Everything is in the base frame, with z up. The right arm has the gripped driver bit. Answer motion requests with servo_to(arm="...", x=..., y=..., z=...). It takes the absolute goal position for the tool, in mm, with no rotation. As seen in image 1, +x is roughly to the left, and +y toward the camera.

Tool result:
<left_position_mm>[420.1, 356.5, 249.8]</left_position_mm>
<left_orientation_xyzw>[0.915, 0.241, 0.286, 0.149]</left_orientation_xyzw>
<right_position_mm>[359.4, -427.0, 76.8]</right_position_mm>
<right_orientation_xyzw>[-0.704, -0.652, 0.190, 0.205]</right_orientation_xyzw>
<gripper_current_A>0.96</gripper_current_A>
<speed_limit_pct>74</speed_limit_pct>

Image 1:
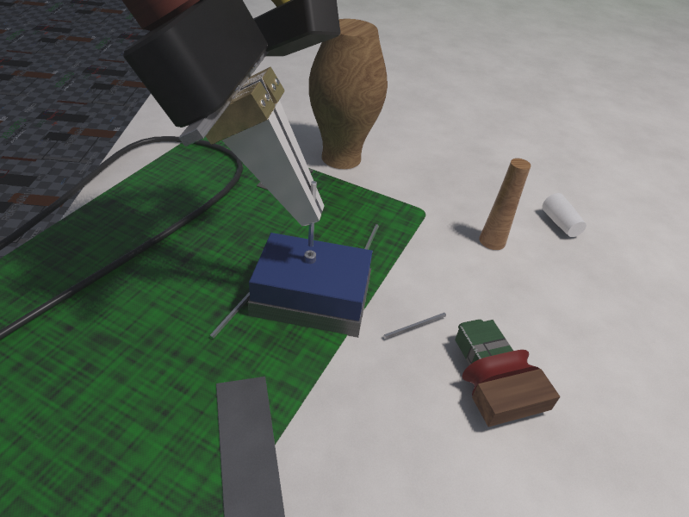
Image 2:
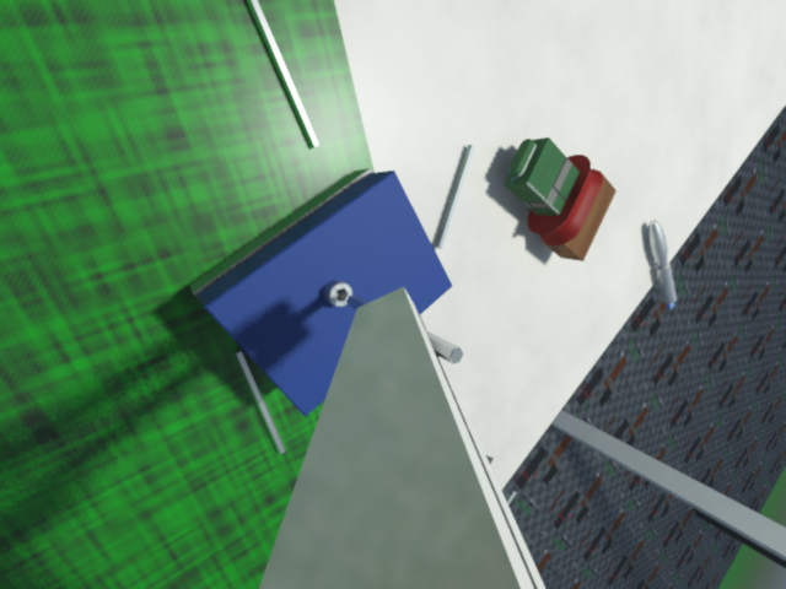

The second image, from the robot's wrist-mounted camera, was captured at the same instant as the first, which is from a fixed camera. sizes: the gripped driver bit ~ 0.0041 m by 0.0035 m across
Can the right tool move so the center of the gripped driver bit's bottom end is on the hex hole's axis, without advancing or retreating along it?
servo_to(arm="right", x=359.4, y=-427.0, z=76.8)

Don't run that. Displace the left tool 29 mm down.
servo_to(arm="left", x=420.1, y=356.5, z=220.8)
